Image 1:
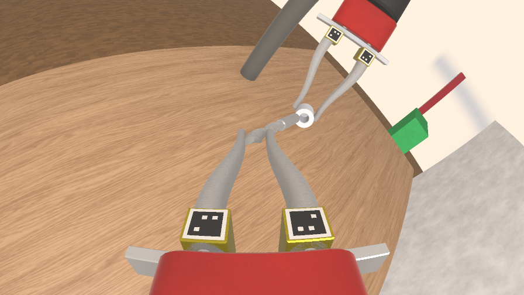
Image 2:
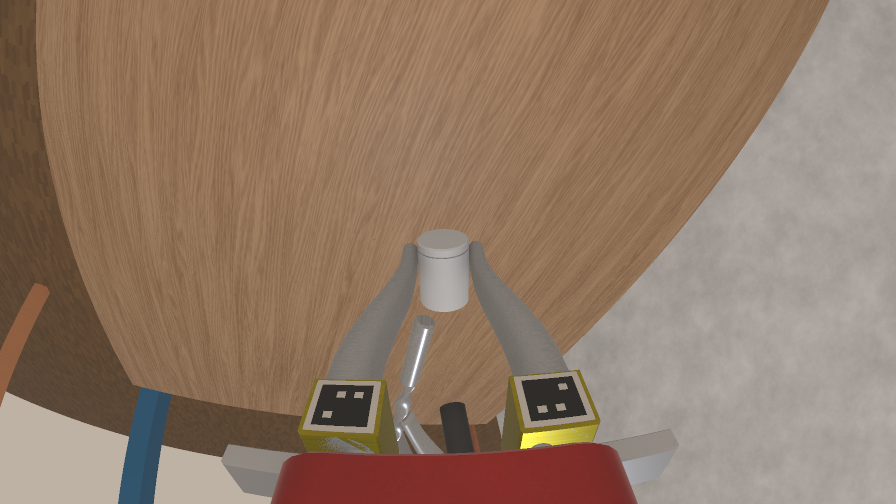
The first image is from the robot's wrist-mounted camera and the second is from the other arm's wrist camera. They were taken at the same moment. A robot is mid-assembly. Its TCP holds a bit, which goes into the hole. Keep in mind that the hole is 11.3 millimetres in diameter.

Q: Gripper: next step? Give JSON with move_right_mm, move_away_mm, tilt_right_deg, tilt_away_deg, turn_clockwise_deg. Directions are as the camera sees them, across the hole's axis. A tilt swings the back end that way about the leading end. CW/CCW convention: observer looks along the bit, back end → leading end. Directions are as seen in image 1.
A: {"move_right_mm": 9.9, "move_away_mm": 2.5, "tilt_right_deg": 15, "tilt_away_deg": 4, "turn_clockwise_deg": 0}
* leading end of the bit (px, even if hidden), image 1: (295, 118)
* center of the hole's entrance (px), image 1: (304, 118)
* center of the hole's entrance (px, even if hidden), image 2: (444, 298)
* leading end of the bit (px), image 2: (425, 320)
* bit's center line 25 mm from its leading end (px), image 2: (415, 354)
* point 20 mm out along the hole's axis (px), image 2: (445, 330)
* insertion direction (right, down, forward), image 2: [-0.02, -0.90, -0.44]
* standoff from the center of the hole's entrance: 14 mm
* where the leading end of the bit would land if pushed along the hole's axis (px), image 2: (423, 297)
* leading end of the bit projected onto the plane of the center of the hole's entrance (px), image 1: (296, 114)
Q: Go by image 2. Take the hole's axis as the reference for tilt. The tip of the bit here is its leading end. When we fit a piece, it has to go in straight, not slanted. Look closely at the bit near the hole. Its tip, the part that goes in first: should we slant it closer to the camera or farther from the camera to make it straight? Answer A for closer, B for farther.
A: B
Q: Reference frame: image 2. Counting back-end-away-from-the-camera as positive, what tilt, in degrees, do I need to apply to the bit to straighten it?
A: -2.8 degrees
